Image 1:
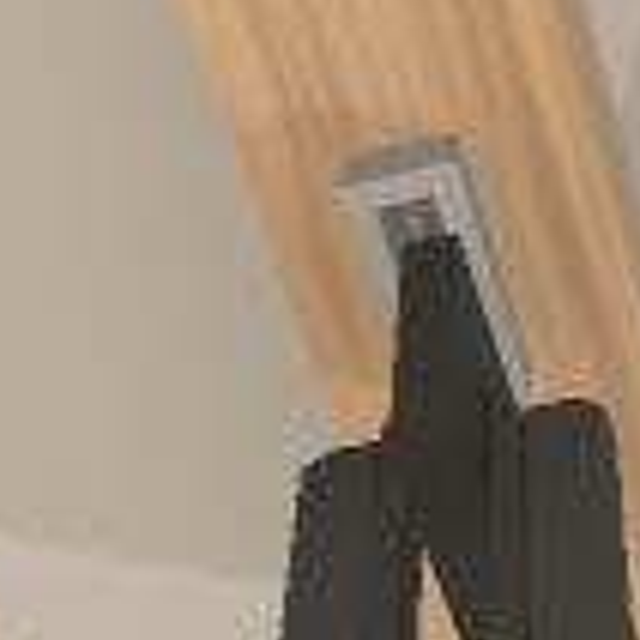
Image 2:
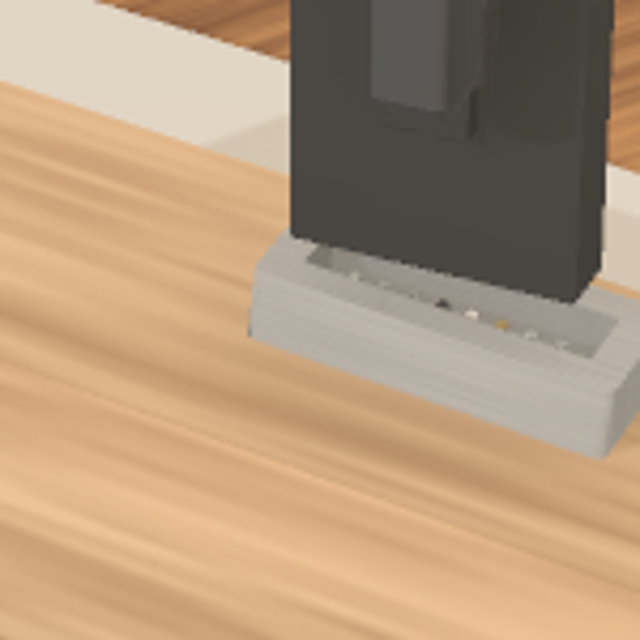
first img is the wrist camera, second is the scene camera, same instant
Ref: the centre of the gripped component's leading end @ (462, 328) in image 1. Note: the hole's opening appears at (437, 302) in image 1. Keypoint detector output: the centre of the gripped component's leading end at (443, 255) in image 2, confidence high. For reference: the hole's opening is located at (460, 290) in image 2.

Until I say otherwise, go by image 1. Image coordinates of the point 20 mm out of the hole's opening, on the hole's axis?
(425, 447)
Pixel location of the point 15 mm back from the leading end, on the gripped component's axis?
(459, 455)
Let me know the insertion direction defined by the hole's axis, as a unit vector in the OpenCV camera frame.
[0.00, -0.37, 0.93]
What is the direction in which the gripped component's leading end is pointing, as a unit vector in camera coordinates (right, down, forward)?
[-0.01, -0.47, 0.88]
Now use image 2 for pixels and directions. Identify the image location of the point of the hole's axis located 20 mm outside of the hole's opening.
(499, 27)
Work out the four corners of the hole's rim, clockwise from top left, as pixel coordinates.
(335, 223), (620, 319), (591, 359), (303, 261)
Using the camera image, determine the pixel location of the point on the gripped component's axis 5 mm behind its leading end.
(445, 188)
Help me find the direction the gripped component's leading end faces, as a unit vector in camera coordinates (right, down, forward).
[0.10, 0.85, 0.52]
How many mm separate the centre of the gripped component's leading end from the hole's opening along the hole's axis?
3.7 mm
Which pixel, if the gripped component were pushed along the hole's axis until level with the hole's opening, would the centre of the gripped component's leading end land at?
(436, 302)
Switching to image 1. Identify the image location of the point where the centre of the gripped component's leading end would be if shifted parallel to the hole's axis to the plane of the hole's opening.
(464, 304)
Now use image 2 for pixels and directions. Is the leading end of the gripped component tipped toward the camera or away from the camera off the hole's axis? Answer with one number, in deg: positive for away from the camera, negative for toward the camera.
-3
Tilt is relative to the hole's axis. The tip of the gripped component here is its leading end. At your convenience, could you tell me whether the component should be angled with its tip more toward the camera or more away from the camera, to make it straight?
Away
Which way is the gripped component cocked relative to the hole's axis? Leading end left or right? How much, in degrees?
Right, 6°
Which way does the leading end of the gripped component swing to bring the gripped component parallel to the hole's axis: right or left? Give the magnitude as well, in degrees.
Left, 6°
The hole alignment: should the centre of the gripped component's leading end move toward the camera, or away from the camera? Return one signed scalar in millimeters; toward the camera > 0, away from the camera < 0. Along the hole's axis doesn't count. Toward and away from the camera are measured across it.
-1.7
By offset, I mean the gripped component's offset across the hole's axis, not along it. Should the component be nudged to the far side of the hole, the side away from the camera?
Yes
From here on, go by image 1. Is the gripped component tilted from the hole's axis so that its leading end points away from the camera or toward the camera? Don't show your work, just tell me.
Toward
